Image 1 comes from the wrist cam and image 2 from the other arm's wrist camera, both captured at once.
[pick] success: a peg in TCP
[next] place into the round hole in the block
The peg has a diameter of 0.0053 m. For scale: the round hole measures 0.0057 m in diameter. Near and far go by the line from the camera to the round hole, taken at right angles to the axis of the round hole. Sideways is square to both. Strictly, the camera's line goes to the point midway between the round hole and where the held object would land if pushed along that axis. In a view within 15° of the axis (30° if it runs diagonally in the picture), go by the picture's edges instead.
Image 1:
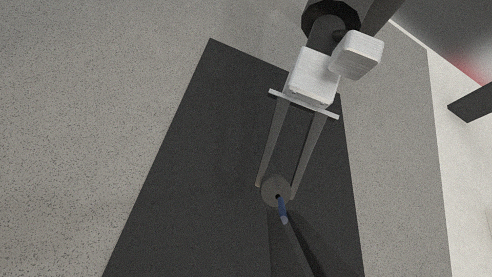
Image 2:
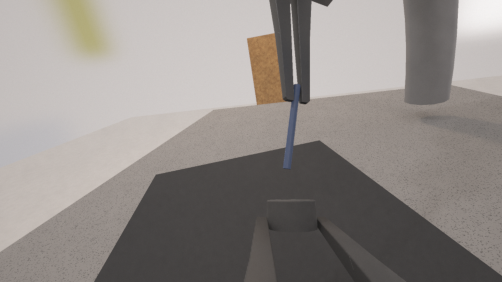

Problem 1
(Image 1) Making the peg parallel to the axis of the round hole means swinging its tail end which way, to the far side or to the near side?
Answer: far side
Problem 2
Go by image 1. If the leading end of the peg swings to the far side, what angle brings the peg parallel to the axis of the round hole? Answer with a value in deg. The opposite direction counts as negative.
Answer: -9
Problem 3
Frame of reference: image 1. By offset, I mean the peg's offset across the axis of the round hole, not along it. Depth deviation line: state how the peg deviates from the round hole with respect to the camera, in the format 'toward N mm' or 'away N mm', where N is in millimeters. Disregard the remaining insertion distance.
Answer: toward 3 mm
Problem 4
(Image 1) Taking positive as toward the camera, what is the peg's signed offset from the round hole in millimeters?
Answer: +3 mm
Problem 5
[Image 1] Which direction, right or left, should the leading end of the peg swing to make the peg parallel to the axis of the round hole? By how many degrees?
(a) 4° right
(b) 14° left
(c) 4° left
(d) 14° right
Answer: c
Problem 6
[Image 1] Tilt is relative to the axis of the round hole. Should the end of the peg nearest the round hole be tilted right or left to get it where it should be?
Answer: left
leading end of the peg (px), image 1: (280, 199)
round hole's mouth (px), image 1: (277, 196)
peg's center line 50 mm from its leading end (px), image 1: (282, 214)
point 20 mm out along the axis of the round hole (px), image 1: (281, 203)
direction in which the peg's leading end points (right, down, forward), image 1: [0.12, 0.09, 0.99]
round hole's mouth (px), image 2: (284, 199)
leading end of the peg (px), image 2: (286, 168)
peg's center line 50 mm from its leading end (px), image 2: (295, 100)
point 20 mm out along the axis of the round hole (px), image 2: (283, 170)
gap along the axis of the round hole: 21 mm
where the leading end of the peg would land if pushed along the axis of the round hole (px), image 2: (288, 200)
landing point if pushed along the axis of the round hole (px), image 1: (277, 193)
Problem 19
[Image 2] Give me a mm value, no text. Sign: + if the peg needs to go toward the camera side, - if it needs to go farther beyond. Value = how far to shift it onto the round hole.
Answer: -3
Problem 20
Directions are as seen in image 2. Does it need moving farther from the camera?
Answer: Yes.
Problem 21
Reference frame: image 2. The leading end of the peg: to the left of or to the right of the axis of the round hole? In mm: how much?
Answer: right, 2 mm
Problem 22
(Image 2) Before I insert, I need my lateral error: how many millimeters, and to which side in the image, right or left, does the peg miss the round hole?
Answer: 2 mm, right
